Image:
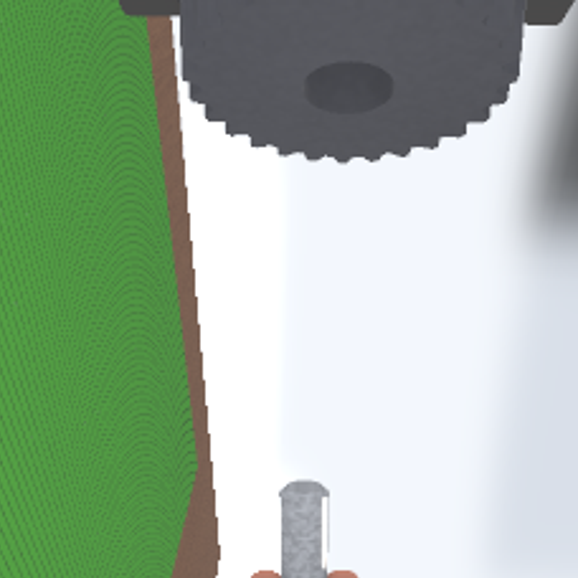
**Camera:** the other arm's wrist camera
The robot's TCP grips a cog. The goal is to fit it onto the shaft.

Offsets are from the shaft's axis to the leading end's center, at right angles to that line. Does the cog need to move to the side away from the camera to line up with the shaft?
Yes
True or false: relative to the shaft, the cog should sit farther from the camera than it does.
True
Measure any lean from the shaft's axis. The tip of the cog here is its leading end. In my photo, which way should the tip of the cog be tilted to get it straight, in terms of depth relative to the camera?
Away from the camera
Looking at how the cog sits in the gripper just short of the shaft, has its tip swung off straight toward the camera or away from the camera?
Its tip has swung 17° toward the camera.
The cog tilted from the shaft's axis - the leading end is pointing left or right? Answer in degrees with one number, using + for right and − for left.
-1
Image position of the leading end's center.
x=348, y=89
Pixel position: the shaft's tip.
x=304, y=486
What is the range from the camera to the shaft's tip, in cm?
6.9 cm
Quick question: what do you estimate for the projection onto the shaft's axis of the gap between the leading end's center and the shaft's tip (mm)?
32.8
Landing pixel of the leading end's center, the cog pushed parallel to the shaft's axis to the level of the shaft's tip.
x=335, y=509
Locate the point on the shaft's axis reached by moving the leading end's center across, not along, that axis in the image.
x=304, y=103
